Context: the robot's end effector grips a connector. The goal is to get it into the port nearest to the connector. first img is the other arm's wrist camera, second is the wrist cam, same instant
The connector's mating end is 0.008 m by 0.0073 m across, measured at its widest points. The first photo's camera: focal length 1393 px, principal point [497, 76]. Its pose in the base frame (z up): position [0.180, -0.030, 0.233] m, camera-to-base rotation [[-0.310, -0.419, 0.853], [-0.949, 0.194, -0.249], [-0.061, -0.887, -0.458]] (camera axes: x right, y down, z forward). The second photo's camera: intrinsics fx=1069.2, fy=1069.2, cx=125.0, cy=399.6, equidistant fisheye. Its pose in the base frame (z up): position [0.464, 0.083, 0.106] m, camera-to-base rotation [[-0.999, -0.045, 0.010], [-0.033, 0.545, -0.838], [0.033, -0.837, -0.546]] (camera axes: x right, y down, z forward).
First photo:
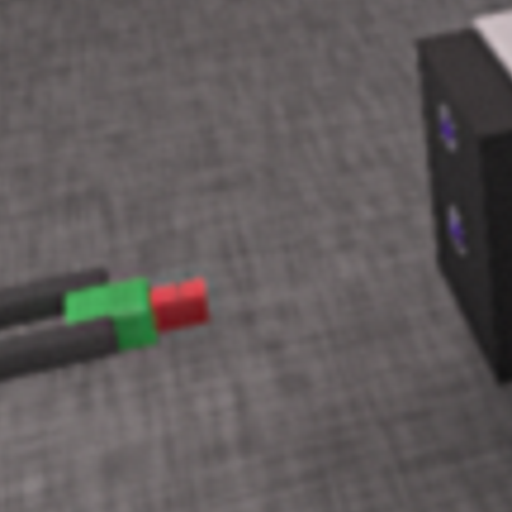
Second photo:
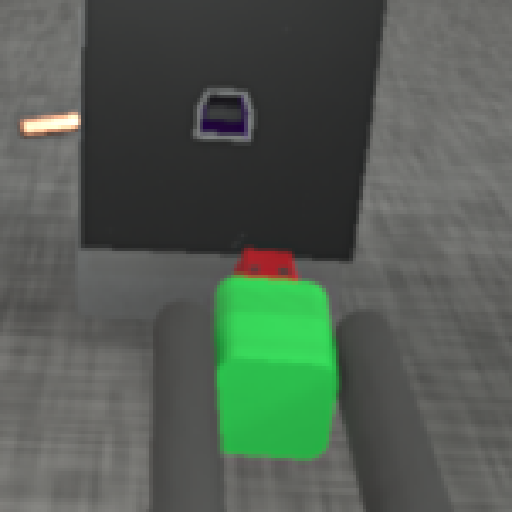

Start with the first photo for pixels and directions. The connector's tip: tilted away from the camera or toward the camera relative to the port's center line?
toward
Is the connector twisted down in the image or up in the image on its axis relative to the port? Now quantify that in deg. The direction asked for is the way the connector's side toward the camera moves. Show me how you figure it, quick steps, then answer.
Across its tip, its midline runs from [204, 286] to [209, 312]
Matched to the port, that would run from [204, 286] to [209, 312]
So it's rolled about 0°
Final answer: 0°
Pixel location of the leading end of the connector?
[207, 299]
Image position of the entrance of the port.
[456, 228]
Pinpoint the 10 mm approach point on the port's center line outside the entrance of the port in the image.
[416, 238]
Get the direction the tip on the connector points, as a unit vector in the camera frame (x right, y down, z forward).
[0.96, -0.18, 0.20]
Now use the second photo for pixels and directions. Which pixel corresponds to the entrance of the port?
[224, 114]
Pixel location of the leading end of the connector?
[265, 276]
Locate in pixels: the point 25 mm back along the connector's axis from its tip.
[271, 383]
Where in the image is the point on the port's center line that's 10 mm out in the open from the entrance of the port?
[227, 133]
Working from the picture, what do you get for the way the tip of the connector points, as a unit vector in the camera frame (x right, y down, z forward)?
[0.08, -0.55, 0.83]
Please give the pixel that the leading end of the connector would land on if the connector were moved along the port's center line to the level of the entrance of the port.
[236, 125]
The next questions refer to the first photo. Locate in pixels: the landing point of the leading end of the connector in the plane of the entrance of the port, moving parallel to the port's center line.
[459, 239]
